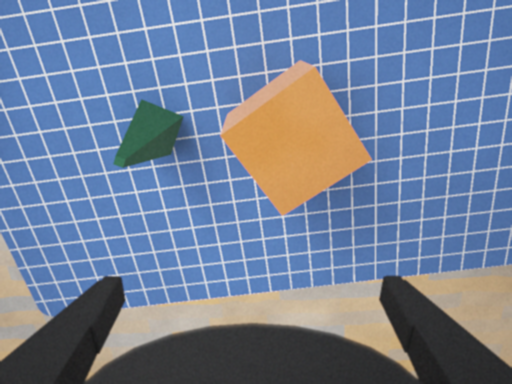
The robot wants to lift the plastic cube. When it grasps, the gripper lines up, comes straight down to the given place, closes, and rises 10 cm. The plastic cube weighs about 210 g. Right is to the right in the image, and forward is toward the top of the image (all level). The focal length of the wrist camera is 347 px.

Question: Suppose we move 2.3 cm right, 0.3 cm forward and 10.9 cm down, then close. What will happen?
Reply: It slips out as the fingers close.

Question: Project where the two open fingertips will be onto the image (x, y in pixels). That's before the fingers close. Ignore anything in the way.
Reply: (215, 176) and (360, 176)
